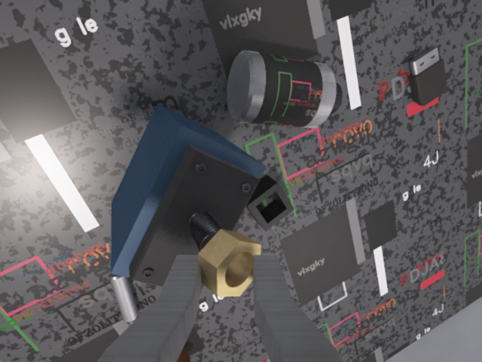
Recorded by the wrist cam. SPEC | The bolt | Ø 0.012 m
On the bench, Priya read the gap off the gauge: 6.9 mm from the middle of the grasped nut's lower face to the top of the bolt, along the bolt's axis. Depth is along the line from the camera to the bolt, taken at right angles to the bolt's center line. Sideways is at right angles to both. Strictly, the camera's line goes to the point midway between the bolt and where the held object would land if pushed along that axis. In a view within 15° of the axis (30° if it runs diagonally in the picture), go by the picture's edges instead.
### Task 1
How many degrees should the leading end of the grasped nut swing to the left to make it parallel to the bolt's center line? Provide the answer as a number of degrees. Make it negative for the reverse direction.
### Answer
-19

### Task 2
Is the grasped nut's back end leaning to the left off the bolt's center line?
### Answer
No

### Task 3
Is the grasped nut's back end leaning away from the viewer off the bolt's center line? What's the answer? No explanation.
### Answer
Yes
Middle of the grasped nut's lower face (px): [220, 255]
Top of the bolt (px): [215, 246]
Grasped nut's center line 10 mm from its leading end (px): [239, 269]
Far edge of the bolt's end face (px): [221, 257]
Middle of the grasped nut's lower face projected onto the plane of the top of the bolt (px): [215, 246]
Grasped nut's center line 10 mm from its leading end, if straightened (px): [229, 272]
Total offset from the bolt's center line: 0 mm
